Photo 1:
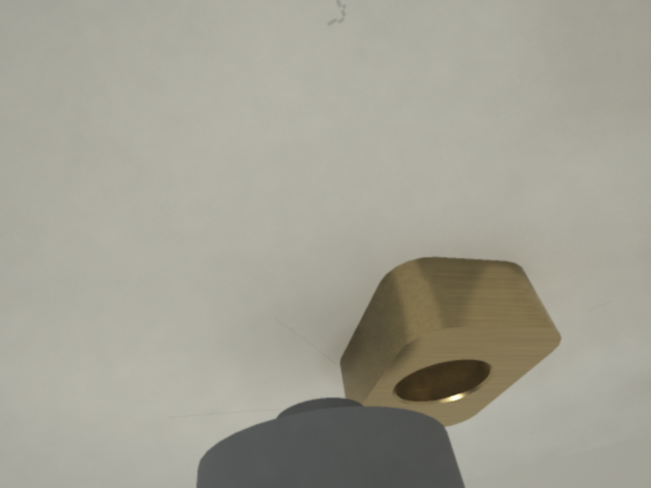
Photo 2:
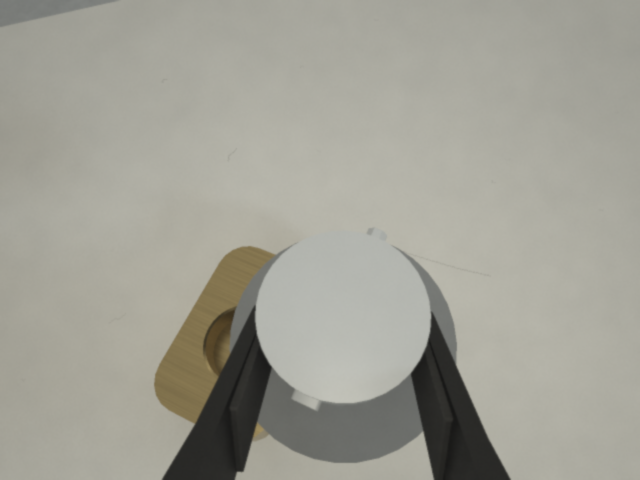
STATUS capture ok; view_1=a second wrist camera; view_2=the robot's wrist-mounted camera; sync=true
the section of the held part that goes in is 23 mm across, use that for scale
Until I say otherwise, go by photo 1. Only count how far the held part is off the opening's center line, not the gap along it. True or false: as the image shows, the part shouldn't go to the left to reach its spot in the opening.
True
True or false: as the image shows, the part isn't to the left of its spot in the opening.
False
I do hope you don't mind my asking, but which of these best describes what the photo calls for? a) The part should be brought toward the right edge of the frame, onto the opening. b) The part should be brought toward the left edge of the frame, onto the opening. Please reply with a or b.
a
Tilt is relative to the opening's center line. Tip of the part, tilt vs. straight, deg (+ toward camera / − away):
-2.5°
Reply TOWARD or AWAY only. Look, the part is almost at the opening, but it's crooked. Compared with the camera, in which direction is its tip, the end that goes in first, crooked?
AWAY
